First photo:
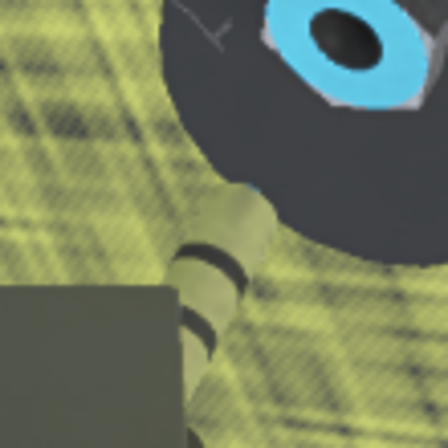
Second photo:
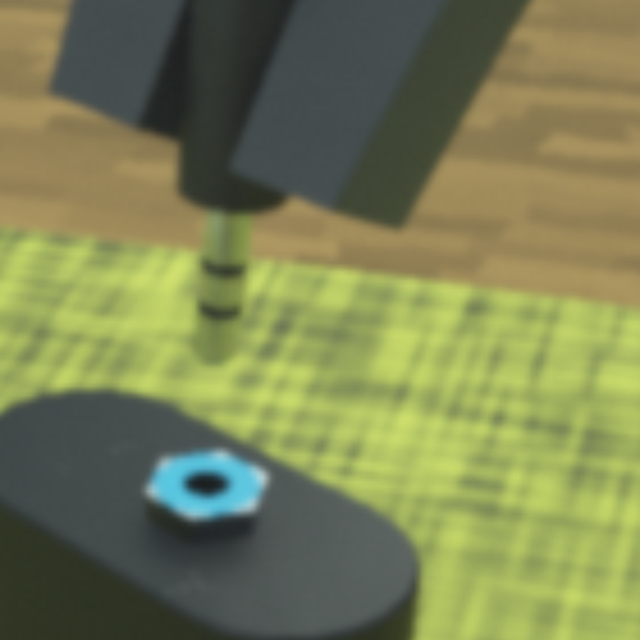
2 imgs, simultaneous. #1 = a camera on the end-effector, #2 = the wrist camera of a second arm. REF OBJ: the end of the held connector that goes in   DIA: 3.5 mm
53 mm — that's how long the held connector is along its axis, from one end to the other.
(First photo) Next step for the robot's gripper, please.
Swing the held connector's back end 4° to the left, pivoting on its leading end. Then push it straight in.
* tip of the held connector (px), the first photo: (246, 201)
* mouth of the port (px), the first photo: (346, 39)
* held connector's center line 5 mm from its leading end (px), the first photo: (204, 282)
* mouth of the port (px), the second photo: (207, 484)
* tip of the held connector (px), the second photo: (213, 357)
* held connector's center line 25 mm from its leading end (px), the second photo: (250, 44)
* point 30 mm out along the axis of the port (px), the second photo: (217, 134)
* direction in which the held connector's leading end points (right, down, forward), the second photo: [-0.02, 0.81, 0.58]
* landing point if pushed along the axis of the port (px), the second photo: (209, 484)
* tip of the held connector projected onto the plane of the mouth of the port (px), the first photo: (349, 42)
